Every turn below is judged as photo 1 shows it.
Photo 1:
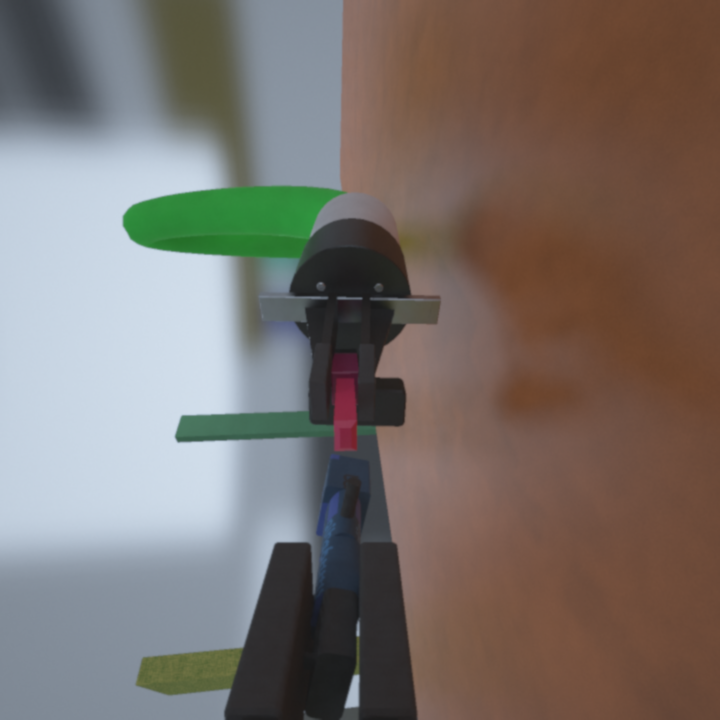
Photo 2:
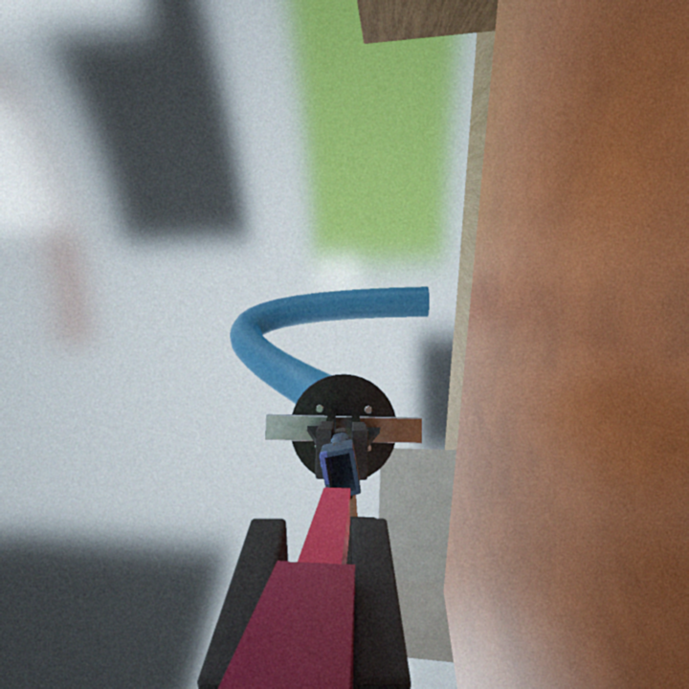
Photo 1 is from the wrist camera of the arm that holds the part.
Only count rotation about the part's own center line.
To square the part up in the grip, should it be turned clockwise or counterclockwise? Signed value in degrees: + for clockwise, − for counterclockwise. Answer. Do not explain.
-12
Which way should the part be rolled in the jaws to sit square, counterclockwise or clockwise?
Counterclockwise
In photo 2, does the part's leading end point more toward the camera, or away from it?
Toward
